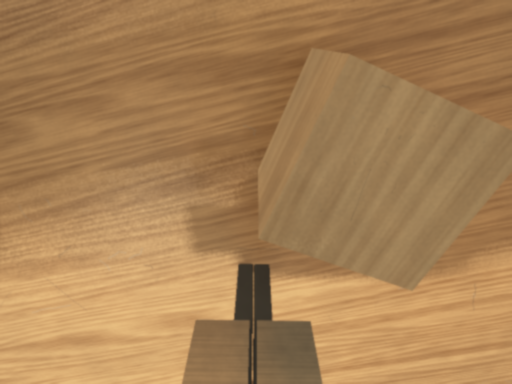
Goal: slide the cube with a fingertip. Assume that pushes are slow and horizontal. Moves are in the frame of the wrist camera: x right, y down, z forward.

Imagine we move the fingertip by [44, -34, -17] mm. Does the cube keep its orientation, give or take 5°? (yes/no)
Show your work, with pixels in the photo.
The push goes from [253, 282] to [383, 198].
In the photo, it goes mostly right.
The center of mass is at [358, 159]. Projected to the push's height, it's at [351, 151].
The push's line passes below the center of mass.
Pushing right, below the center of mass, turns it counterclockwise.
Answer: no
